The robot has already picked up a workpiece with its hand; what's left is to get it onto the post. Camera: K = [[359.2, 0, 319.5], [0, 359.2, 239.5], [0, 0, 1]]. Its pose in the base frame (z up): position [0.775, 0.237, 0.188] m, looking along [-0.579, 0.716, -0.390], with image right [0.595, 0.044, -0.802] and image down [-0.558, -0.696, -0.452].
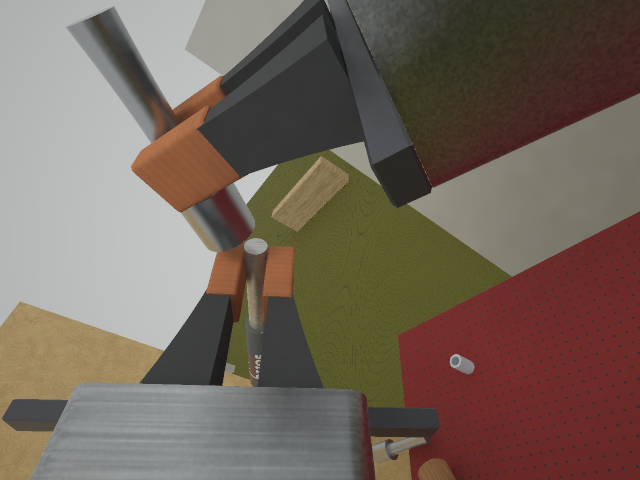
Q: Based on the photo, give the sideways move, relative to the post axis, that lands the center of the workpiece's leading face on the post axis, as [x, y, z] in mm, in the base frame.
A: [4.7, 2.0, -7.8]

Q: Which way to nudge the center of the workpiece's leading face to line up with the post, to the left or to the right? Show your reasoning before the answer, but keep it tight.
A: Leading end at [230, 232], post at [255, 246]
Gap along the axis ≈ 8.2 mm
Pushed straight on, it lands at [231, 247]
Its miss has a component of 24.1 px to the left
Scale that way ≈ 2.58 px/mm
Offset = 24.1 / 2.58 = 9.3 mm
=> right

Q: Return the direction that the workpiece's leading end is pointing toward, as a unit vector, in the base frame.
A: [-0.60, 0.01, -0.80]

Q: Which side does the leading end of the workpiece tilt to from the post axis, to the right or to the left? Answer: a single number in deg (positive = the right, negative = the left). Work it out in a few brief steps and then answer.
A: Leading end at [230, 232]
50 mm back along its center line: [150, 109]
If it were straight, that would be at [216, 101]
The difference has a component of 68.9 px to the left
At about 3.7 px/mm, that's 68.9 / 3.7 = 18.6 mm
Its back end leans asin(18.6 / 50) = 22° that way, so its leading end points to the right
=> 22

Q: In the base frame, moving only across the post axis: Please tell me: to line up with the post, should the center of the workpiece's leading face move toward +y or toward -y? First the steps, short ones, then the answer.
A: Move to the right ≈ 9.4 mm, along [0.50, 0.24, -0.83]
Move further from the camera ≈ -0.3 mm, along [-0.14, 0.97, 0.20]
y: 9.4 × 0.24 + -0.3 × 0.97 = 2.0 mm
=> +y
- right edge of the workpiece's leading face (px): [255, 222]
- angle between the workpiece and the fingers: 76°
